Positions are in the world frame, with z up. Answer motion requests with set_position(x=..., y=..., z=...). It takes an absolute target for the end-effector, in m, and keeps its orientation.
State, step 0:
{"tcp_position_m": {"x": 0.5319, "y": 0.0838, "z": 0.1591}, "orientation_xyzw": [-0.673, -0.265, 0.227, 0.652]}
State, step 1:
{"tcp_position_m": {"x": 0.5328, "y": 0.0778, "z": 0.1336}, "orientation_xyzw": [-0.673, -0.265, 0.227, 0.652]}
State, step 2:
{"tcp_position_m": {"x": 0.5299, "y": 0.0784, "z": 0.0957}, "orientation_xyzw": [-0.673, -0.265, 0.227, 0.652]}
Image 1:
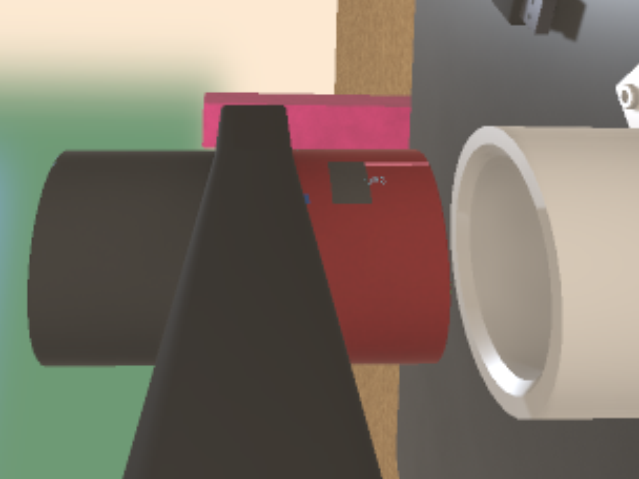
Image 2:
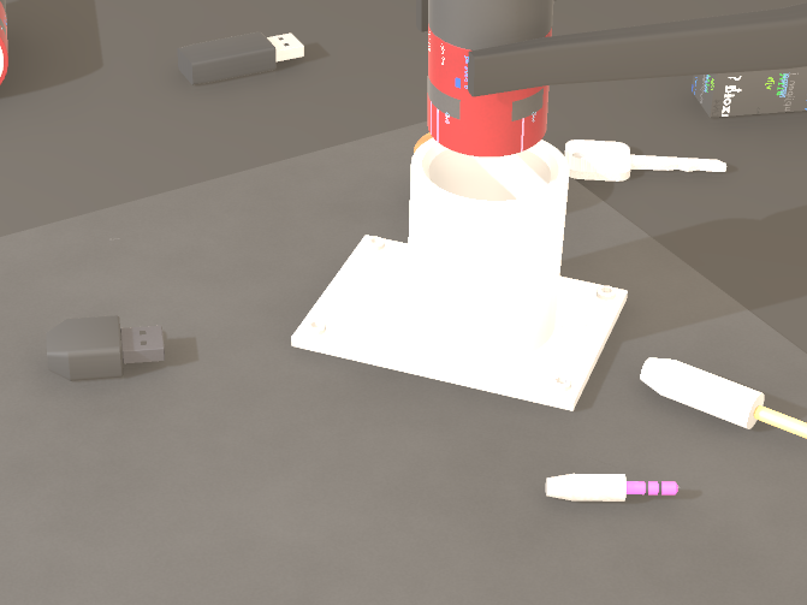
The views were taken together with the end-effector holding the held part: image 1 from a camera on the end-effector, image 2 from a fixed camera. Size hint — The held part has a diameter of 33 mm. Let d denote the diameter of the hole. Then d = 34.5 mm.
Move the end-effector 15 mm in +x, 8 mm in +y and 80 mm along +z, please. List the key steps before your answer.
Now at {"x": 0.5299, "y": 0.0784, "z": 0.0957}
Move by {"x": 0.0150, "y": 0.0080, "z": 0.0800}
x: 0.5299 + 0.0150 = 0.5449
y: 0.0784 + 0.0080 = 0.0864
z: 0.0957 + 0.0800 = 0.1757
Final answer: set_position(x=0.5449, y=0.0864, z=0.1757)

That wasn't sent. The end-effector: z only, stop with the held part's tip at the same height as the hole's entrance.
set_position(x=0.5299, y=0.0784, z=0.0836)

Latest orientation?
[-0.673, -0.265, 0.227, 0.652]

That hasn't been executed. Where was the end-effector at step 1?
{"x": 0.5328, "y": 0.0778, "z": 0.1336}
